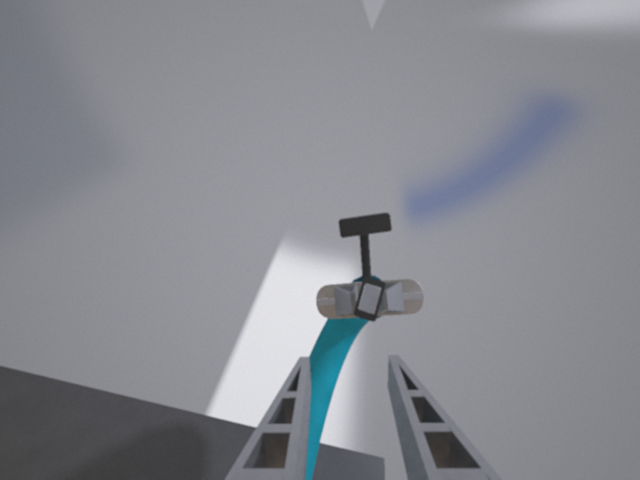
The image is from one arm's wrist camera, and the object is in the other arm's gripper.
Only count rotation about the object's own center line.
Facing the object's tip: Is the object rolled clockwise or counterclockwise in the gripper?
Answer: clockwise
